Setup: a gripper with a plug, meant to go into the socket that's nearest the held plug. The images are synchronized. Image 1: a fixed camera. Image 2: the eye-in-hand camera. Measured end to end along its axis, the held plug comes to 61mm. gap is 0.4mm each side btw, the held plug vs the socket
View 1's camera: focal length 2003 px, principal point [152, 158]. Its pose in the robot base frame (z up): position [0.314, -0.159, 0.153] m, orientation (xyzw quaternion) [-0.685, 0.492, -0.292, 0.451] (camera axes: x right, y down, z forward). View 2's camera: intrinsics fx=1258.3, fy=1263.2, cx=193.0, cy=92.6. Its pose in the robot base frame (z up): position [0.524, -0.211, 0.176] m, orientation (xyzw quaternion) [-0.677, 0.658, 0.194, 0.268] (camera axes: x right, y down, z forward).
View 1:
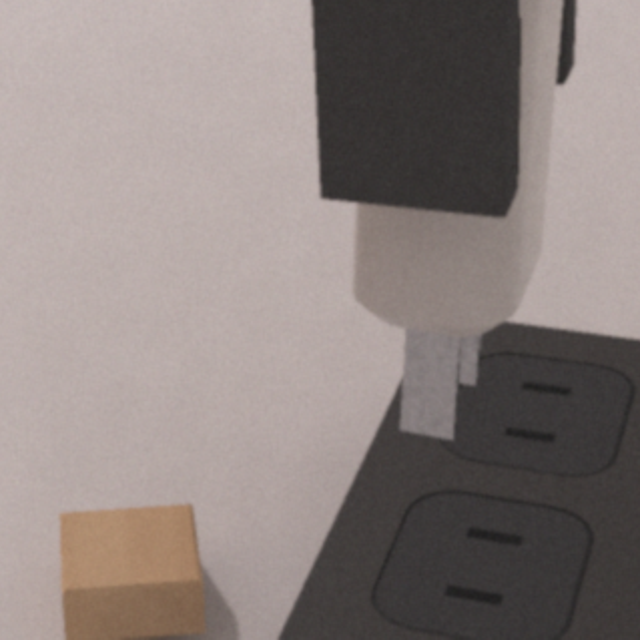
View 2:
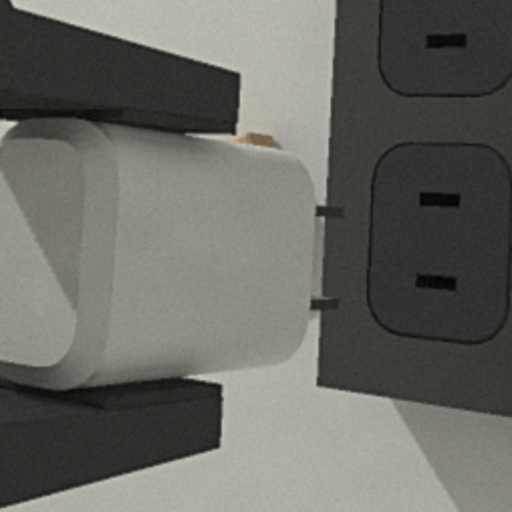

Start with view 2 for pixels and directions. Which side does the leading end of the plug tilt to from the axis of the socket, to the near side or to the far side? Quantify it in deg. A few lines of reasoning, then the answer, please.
Leading end at [323, 256]
50 mm back along its center line: [96, 251]
If it were straight, that would be at [84, 253]
The difference has a component of 11.8 px to the near side
At about 6.66 px/mm, that's 11.8 / 6.66 = 1.8 mm
Its tail end leans asin(1.8 / 50) = 2° that way, so its leading end points to the far side
Answer: Far side, 2°

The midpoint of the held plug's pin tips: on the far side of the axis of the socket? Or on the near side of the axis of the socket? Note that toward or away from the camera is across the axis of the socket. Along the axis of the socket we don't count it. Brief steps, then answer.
View 2: leading end at [323, 256], socket at [437, 240]
View 1: leading end at [439, 407], socket at [484, 565]
Let g be the gap along the axis, d the offset away from view 2's camera, and s the offset downward in view 2
s ≈ 2.7 mm
In view 2 it looks 16.0 mm out along the axis: 0.45 g + 0.89 d - 0.01 s = 16.0
In view 1 it looks 18.4 mm out along the axis: 0.81 g + 0.08 d - 0.59 s = 18.4
Solving: g = 24.1 mm, d = 5.8 mm
Answer: Far side

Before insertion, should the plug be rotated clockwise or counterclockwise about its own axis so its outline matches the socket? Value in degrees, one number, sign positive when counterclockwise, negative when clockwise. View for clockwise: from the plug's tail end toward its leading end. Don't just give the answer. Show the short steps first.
Across its leading end, its midline runs from [320, 307] to [326, 206]
Matched to the socket, that would run from [320, 307] to [326, 206]
So it's rolled about 0°
Answer: 0
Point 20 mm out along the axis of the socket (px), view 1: [488, 430]
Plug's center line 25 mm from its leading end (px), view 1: [451, 222]
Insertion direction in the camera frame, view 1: [0.04, 0.91, 0.42]
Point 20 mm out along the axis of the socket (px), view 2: [372, 238]
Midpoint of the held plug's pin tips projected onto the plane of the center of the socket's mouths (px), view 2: [405, 257]
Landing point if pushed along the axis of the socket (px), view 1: [436, 571]

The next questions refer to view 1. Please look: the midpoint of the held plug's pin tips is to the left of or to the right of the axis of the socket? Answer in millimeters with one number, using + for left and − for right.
+6.0

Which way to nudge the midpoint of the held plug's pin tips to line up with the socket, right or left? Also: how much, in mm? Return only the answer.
Right, 6.0 mm
